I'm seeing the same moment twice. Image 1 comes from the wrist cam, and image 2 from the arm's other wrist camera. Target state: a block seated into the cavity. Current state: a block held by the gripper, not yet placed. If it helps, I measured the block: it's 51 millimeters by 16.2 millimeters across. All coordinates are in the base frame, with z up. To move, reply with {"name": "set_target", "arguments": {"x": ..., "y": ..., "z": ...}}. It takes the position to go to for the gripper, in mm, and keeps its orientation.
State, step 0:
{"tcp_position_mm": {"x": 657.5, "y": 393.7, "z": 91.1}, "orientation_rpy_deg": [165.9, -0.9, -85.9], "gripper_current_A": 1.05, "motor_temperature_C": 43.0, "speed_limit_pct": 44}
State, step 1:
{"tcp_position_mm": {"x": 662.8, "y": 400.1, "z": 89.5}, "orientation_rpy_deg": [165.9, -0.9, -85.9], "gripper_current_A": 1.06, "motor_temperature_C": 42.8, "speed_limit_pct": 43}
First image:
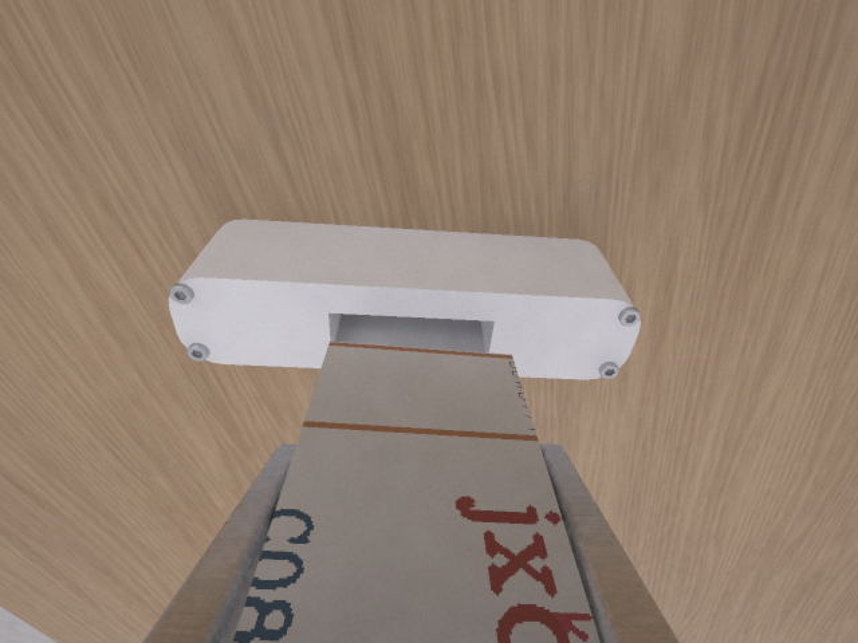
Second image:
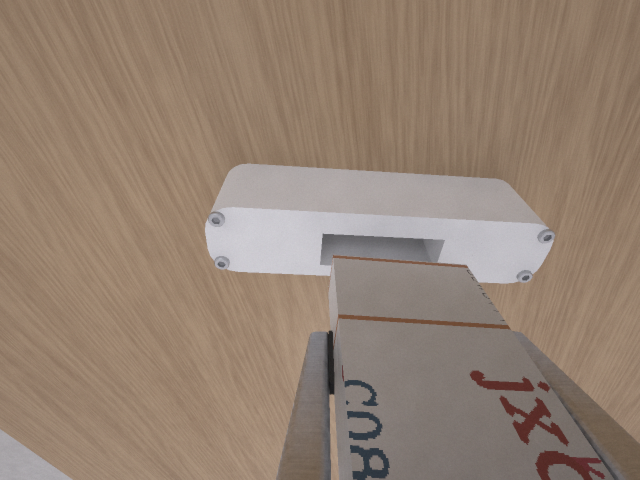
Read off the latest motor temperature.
42.8 C
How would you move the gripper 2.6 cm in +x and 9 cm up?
{"name": "set_target", "arguments": {"x": 688.8, "y": 400.1, "z": 179.5}}
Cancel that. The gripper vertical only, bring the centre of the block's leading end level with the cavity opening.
{"name": "set_target", "arguments": {"x": 662.8, "y": 400.1, "z": 71.2}}
